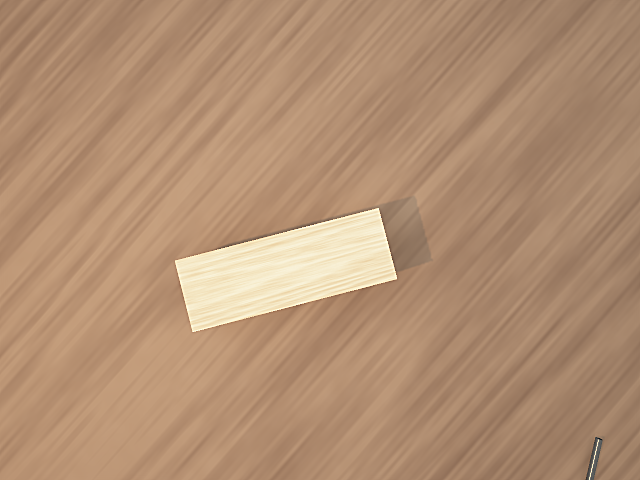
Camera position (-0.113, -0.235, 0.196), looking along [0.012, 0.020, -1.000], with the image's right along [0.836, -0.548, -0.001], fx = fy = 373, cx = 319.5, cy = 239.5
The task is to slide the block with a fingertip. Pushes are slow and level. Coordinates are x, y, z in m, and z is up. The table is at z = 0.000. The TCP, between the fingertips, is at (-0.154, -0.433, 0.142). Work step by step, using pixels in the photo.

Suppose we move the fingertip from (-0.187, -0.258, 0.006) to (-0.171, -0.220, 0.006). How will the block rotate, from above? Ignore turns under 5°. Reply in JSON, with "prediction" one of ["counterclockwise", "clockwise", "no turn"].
Center of mass: (288, 268)
Path: (224, 367) to (208, 287)
Looking along the push, its line passes 0.042 m left of the center of mass.
Pushing on the left turns it clockwise.
Answer: {"prediction": "clockwise"}
